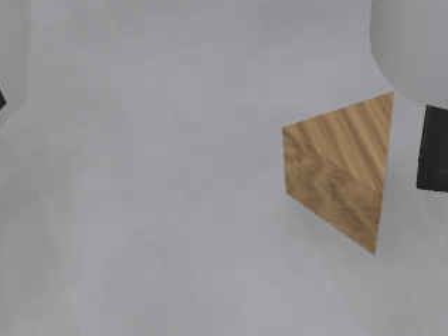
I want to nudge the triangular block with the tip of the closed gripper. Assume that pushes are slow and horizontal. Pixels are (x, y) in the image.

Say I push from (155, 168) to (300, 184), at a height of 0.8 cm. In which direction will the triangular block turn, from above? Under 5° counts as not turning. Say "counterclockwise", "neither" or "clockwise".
neither
